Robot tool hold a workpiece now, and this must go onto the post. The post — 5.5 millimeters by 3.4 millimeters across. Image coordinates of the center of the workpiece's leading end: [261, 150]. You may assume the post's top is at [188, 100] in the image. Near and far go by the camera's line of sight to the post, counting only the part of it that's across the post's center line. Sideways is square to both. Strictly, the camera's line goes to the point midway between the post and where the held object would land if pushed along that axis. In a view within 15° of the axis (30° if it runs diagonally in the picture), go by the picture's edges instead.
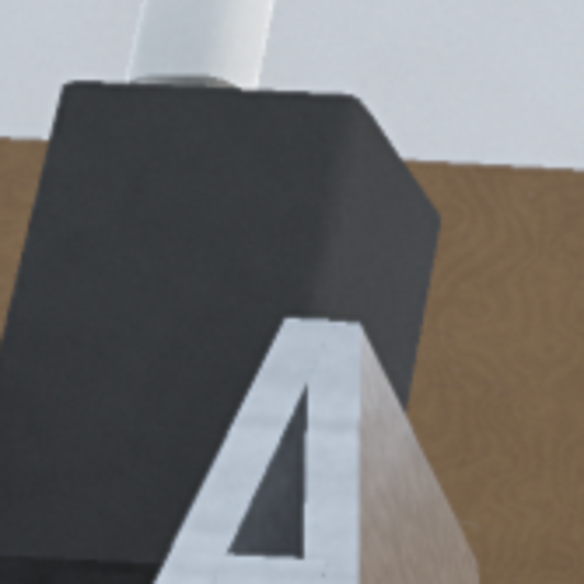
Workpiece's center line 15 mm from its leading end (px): [195, 460]
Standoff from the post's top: 0.33 cm
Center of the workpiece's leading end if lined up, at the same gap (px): [176, 159]
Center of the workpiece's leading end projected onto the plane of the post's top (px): [272, 91]
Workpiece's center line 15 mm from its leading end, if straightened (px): [206, 439]
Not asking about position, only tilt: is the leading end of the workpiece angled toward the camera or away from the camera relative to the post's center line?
Toward
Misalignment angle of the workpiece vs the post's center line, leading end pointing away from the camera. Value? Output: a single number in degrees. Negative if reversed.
-9
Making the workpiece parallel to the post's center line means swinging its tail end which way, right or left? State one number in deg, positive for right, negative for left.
1
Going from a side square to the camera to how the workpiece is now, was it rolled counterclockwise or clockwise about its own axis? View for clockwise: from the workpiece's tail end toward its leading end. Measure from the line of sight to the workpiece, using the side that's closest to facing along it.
Counterclockwise
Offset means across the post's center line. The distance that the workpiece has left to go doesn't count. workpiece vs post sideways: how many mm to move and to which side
3.3 mm, left
